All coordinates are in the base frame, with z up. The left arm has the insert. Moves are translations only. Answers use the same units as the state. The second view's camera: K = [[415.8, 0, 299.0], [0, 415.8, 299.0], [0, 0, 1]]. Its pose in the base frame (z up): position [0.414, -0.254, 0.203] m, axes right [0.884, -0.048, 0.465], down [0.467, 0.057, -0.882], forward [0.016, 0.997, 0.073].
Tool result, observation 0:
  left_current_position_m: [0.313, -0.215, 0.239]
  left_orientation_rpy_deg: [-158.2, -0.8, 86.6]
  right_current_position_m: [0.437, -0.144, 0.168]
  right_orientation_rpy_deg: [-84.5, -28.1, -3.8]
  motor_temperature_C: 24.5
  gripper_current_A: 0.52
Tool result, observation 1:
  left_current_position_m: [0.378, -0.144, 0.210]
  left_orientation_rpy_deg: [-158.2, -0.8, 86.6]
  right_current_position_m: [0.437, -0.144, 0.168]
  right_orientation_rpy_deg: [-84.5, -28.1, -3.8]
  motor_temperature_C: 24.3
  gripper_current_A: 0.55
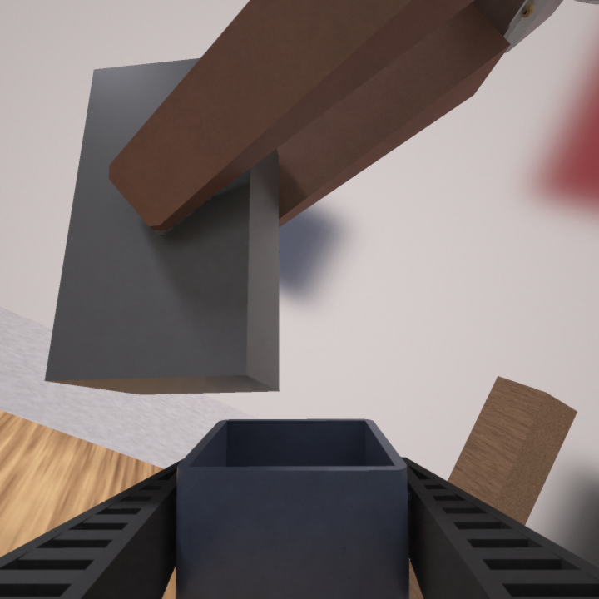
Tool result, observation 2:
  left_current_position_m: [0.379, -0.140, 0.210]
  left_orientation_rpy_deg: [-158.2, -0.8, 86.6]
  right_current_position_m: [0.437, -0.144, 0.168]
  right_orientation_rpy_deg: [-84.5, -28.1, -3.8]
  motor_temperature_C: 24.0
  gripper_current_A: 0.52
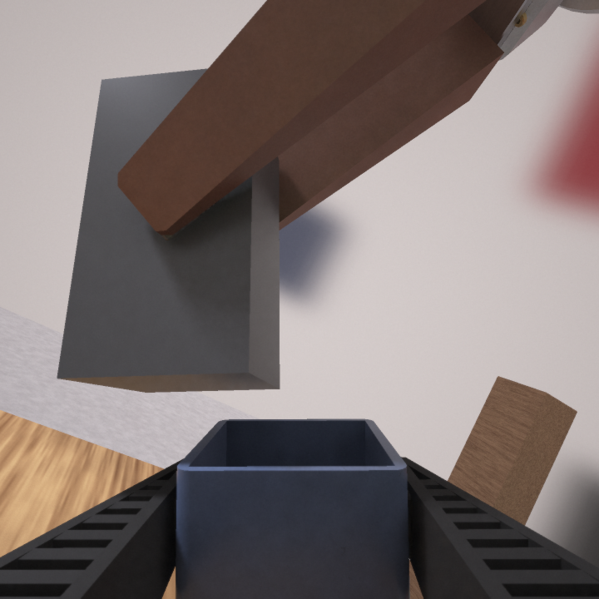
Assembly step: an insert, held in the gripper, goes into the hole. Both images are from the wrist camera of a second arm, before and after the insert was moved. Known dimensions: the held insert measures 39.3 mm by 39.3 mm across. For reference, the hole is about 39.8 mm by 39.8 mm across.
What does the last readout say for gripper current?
0.52 A
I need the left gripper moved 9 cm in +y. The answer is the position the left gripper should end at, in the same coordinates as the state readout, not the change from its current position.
[0.379, -0.050, 0.210]
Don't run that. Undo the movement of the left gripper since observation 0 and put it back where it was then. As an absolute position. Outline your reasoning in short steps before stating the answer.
Now at [0.379, -0.140, 0.210]
Move by [-0.066, -0.075, 0.029]
x: 0.379 - 0.066 = 0.313
y: -0.140 - 0.075 = -0.215
z: 0.210 + 0.029 = 0.239
Answer: [0.313, -0.215, 0.239]
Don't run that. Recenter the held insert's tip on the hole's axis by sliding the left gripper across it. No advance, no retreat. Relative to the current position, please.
[0.023, -0.001, 0.012]
